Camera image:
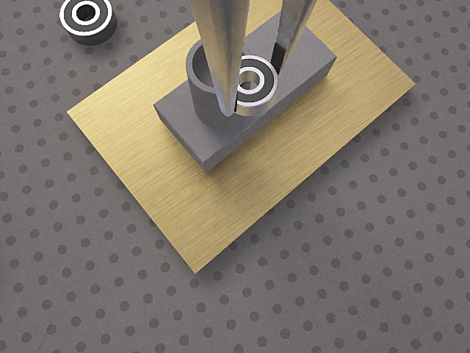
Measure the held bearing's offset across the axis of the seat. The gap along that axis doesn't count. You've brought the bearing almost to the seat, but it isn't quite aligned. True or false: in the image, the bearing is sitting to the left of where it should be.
False
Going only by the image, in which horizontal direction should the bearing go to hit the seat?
Leftward
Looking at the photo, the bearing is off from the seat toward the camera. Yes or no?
Yes
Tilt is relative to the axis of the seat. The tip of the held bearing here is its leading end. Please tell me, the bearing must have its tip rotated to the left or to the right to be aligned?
To the left.
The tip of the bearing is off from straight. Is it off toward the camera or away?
toward
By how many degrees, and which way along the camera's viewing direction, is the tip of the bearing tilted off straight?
3° toward the camera
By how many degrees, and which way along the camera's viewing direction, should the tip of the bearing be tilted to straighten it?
3° away from the camera
